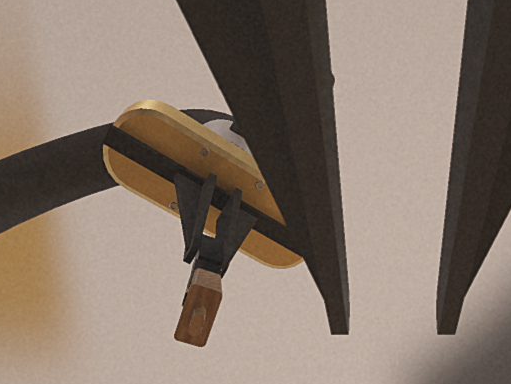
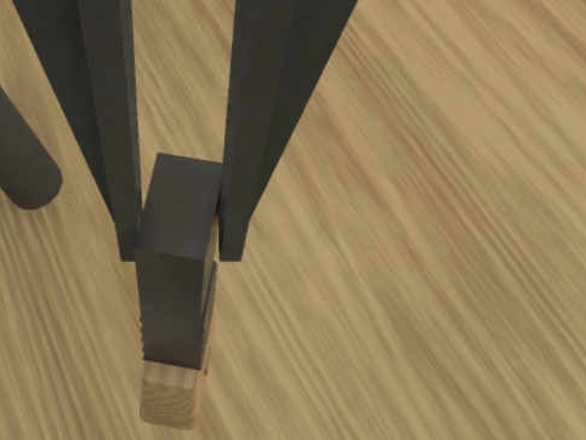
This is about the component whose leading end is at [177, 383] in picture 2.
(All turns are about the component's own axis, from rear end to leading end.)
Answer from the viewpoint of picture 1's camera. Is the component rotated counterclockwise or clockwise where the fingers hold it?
Counterclockwise

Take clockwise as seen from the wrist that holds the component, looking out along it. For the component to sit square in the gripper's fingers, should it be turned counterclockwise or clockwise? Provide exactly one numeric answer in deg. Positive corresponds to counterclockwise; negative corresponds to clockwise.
11

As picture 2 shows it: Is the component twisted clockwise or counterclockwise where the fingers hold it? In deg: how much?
Clockwise, 11 degrees
